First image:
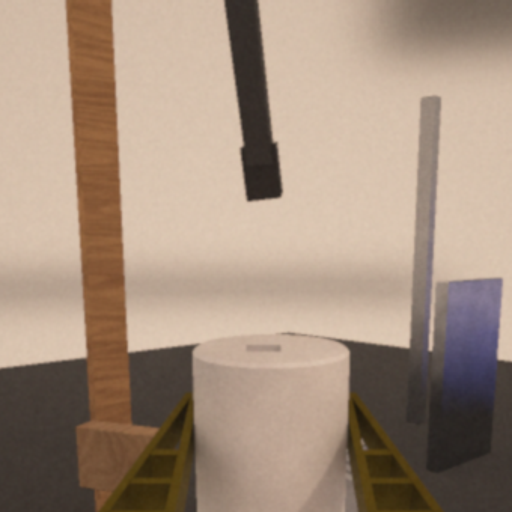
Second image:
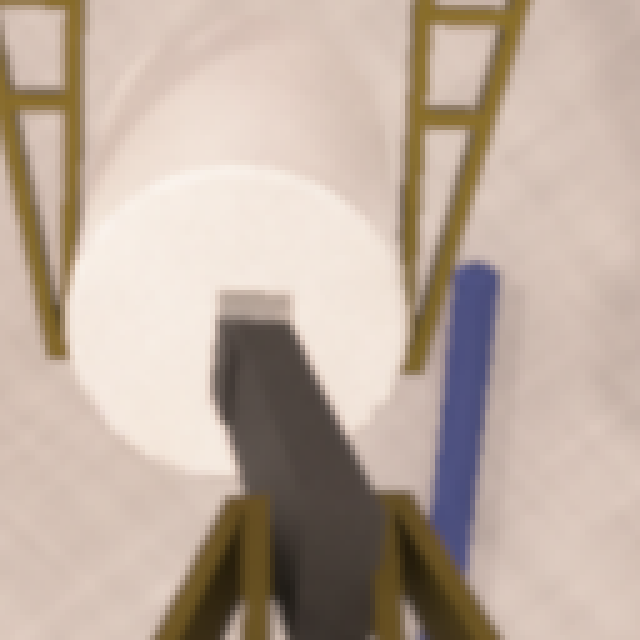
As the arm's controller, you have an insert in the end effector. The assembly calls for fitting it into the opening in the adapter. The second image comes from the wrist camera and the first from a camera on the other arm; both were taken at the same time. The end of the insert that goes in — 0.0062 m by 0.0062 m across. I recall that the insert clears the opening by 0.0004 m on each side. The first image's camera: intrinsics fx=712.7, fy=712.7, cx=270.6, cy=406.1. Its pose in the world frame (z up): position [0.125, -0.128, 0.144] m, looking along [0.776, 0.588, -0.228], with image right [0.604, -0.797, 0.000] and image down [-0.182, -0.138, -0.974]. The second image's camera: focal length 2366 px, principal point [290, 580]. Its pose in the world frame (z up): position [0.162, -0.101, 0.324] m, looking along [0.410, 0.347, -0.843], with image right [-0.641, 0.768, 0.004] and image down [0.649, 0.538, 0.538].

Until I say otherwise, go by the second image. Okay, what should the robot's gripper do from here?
Swing the insert's rear end 7° left and 7° away from the camera, pivoting on its tip. Twist it 4° counterclockwise, as seen from its rear end. Move the insert 10.4 mm away from the camera. Then slide it straight in.

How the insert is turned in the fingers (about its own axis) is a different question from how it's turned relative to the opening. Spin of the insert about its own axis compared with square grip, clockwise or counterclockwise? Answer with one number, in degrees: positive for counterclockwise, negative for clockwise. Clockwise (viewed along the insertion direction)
-8

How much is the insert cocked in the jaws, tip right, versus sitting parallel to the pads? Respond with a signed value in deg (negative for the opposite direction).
-7

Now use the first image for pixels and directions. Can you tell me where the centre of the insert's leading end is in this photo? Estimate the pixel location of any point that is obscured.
[265, 197]

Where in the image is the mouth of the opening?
[263, 347]

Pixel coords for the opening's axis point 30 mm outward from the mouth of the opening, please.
[262, 195]

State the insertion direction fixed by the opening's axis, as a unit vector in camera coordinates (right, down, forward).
[0.00, 0.96, 0.27]

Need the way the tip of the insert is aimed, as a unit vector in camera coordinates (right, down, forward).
[0.12, 0.92, 0.38]

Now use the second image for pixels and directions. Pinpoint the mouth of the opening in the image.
[254, 325]

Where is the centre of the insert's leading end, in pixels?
[250, 354]

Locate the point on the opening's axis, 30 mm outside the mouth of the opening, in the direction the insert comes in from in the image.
[251, 470]

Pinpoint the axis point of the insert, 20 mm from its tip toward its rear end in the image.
[281, 437]

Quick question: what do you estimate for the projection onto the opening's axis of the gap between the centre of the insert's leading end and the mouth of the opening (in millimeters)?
29.5

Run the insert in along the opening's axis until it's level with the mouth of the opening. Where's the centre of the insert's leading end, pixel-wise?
[252, 222]

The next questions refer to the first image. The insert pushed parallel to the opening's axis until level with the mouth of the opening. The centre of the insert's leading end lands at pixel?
[265, 358]
